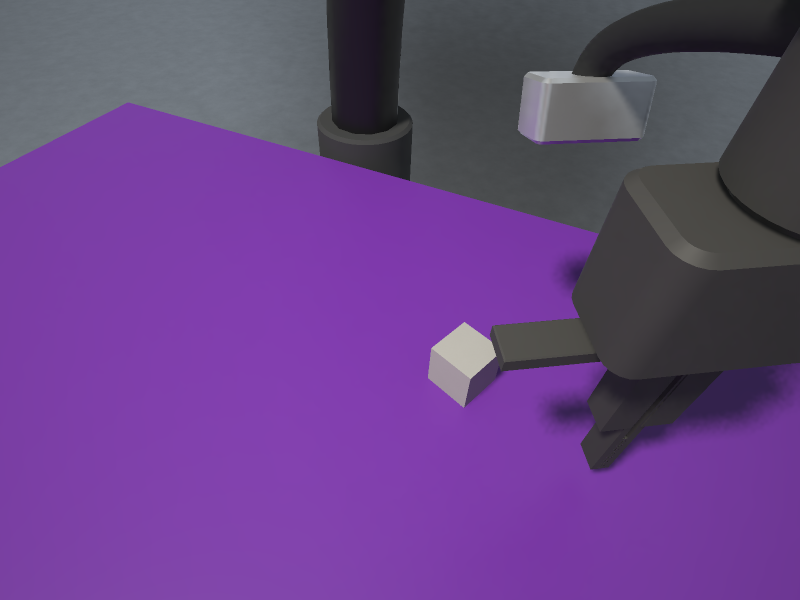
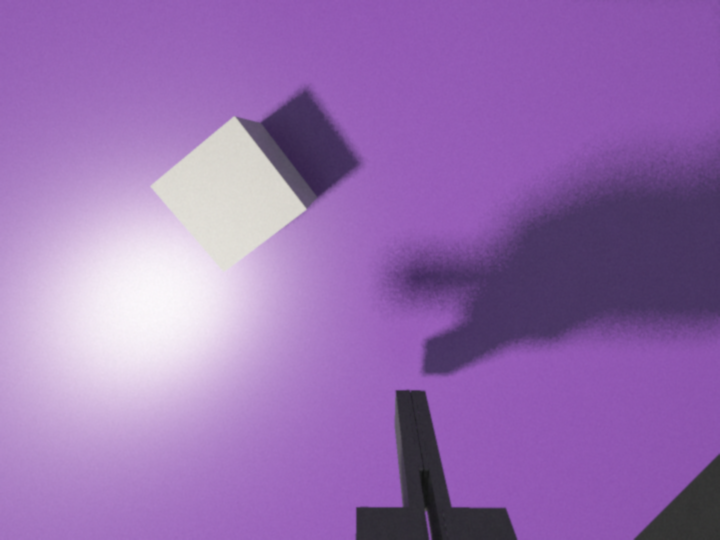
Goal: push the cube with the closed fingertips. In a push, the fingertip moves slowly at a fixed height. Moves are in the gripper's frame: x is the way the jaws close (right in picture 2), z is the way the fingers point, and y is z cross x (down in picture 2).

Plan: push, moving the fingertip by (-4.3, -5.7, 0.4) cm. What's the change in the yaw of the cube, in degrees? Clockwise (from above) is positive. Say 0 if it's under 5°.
0

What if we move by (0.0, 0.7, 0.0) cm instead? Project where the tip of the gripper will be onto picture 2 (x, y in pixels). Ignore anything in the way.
(408, 425)

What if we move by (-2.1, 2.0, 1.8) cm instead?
(343, 422)

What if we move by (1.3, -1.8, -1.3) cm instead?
(467, 380)

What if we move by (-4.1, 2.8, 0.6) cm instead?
(281, 466)
